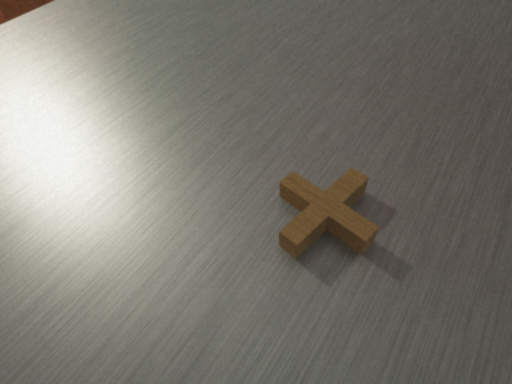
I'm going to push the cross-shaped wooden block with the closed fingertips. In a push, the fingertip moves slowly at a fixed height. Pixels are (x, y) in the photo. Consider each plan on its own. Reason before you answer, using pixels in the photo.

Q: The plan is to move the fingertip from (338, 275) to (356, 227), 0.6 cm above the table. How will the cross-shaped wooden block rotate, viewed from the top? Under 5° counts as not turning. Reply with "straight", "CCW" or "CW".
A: Center of mass: (325, 210)
Looking along the push, its line passes 2.3 cm right of the center of mass.
Pushing on the right turns it counterclockwise.
Answer: CCW

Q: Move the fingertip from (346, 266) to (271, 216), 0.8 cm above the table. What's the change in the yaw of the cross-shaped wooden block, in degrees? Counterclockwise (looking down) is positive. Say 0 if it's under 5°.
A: Center of mass: (325, 210)
Looking along the push, its line passes 2.7 cm left of the center of mass.
Pushing on the left turns it clockwise.
Answer: -43

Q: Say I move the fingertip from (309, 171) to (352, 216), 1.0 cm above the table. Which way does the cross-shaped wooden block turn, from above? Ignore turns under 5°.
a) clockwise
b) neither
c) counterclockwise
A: Center of mass: (325, 210)
Looking along the push, its line passes 1.1 cm left of the center of mass.
Pushing on the left turns it clockwise.
Answer: a
